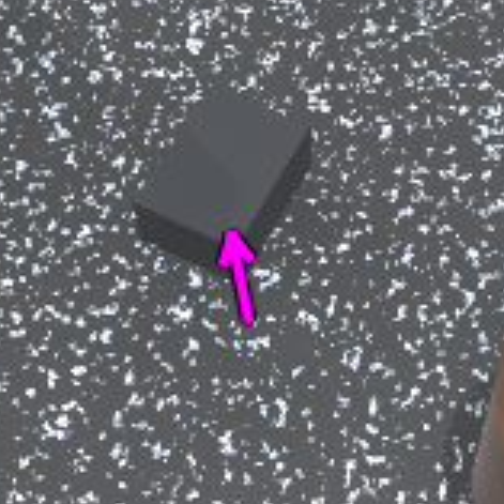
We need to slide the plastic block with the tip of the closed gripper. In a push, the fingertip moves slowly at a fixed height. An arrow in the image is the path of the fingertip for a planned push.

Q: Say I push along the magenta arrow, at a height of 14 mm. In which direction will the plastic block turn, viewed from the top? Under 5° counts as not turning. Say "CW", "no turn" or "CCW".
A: no turn
